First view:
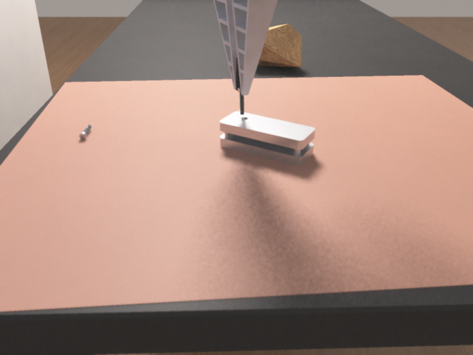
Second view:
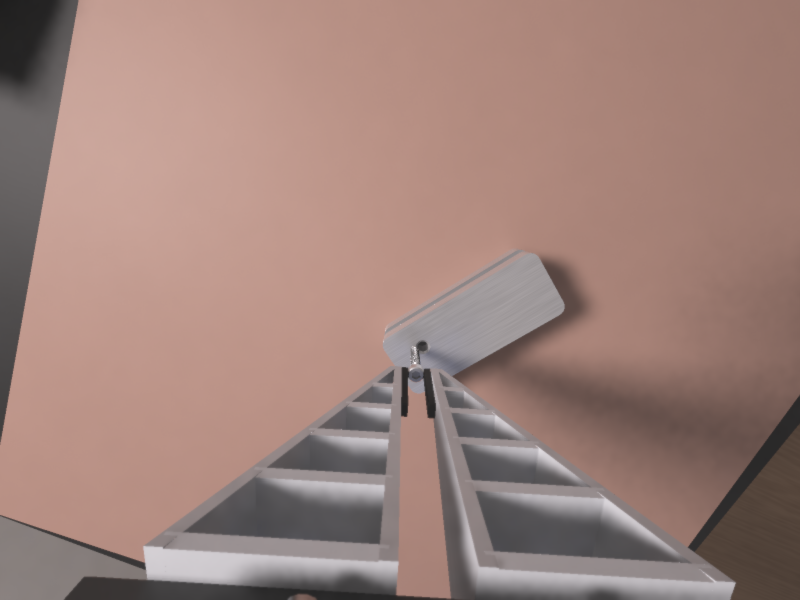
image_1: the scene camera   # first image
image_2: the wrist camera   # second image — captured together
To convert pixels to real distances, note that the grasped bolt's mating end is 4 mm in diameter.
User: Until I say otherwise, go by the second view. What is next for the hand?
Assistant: Move the grasped bolt 3.7 mm right. Then guide it straight in.
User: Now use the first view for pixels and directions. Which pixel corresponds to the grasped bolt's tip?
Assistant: [242, 114]
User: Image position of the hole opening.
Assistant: [244, 118]
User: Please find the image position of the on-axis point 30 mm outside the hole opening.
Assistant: [245, 84]
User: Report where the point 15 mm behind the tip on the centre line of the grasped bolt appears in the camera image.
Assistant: [241, 97]
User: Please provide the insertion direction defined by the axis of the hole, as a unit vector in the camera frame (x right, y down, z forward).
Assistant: [-0.01, 0.88, 0.48]
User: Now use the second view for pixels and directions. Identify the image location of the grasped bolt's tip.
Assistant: [414, 350]
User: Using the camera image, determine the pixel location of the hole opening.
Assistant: [423, 347]
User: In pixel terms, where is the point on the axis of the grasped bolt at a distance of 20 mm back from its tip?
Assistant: [415, 371]
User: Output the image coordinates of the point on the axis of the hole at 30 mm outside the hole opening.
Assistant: [426, 376]
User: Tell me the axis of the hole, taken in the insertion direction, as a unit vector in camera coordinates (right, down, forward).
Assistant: [0.02, -0.23, 0.97]
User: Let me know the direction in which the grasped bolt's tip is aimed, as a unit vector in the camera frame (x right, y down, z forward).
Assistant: [0.02, -0.26, 0.97]
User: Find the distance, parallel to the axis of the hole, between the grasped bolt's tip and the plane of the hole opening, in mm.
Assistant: 2.5 mm
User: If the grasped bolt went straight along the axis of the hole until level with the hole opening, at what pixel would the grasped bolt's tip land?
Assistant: [414, 348]
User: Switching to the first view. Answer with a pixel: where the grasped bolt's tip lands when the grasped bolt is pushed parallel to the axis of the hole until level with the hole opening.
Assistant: [242, 117]
